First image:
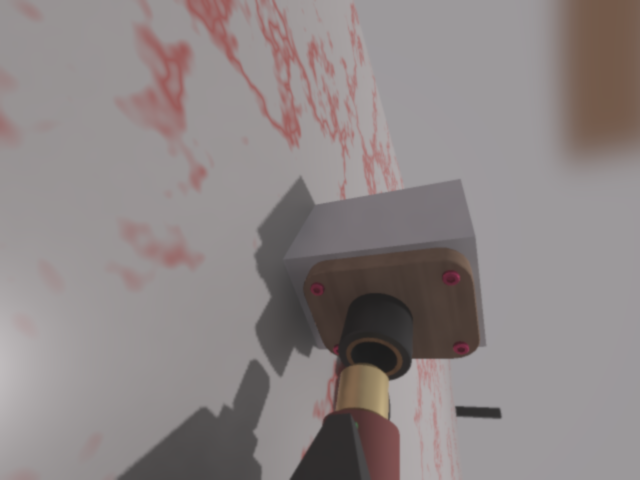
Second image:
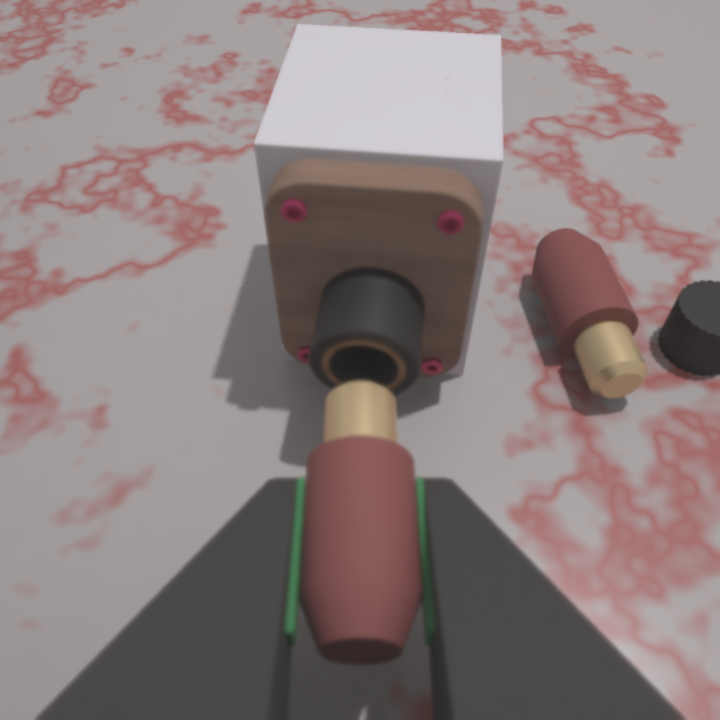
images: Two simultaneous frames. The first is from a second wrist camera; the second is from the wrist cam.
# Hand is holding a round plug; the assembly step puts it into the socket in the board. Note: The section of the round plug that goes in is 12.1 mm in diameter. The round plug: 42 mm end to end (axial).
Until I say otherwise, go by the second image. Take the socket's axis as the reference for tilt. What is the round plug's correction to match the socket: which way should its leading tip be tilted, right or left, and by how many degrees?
Right, 7 degrees

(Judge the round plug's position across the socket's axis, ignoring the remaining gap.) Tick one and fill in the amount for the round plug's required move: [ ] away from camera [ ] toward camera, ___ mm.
Toward camera, 1.8 mm
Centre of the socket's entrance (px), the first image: (373, 357)
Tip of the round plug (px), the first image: (364, 372)
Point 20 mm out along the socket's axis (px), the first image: (363, 431)
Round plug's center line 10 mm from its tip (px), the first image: (361, 411)
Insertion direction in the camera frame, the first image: [0.24, -0.51, 0.82]
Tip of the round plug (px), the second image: (360, 395)
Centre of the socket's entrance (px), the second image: (363, 367)
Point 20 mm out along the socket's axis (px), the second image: (348, 468)
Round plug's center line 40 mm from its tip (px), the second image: (360, 632)
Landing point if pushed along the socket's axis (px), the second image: (363, 373)
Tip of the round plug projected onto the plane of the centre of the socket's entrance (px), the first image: (367, 357)
